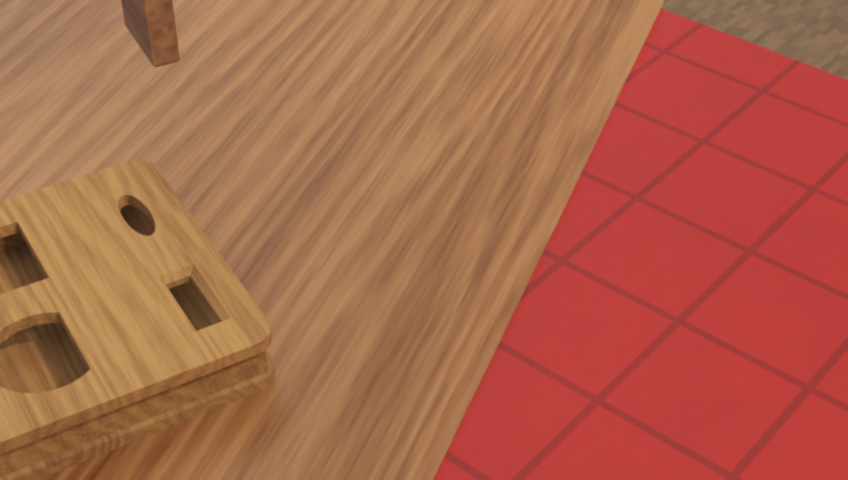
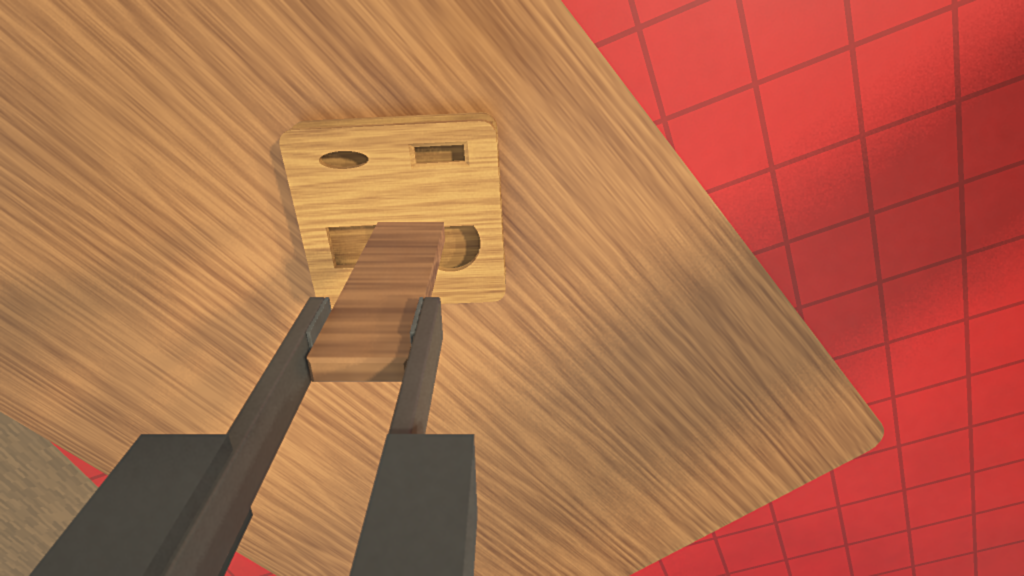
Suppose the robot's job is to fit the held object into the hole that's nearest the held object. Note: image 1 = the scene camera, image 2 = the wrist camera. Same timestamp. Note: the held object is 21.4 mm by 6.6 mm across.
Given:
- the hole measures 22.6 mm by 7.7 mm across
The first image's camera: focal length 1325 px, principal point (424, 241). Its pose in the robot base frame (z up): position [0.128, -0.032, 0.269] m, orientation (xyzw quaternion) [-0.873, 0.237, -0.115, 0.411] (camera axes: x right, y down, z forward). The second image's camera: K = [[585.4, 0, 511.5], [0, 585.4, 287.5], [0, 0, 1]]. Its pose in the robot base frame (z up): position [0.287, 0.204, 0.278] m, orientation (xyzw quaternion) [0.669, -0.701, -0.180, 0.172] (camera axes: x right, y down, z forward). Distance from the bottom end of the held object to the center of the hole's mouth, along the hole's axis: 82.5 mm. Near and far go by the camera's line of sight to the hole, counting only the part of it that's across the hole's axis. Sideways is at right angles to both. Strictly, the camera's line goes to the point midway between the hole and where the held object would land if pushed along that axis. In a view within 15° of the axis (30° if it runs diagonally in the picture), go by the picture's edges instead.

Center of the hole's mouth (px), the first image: (192, 297)
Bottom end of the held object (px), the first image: (152, 45)
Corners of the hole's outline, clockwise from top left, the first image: (164, 279), (189, 270), (221, 316), (195, 325)
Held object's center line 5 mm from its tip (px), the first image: (149, 27)
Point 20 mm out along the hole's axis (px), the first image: (184, 242)
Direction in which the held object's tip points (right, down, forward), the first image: [-0.01, 0.77, 0.64]
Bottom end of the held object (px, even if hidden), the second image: (412, 230)
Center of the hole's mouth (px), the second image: (439, 155)
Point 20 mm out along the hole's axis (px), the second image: (434, 169)
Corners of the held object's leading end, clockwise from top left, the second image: (381, 223), (441, 223), (442, 236), (382, 236)
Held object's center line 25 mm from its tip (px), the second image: (399, 264)
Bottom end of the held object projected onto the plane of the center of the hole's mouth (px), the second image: (439, 157)
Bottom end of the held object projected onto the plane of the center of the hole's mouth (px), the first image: (188, 298)
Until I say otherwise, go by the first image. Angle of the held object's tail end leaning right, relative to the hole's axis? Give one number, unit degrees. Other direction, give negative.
0
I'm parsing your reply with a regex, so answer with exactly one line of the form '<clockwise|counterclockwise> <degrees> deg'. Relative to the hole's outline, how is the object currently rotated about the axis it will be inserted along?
clockwise 3 deg
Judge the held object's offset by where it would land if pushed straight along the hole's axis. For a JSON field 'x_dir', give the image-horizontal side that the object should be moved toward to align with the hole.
right
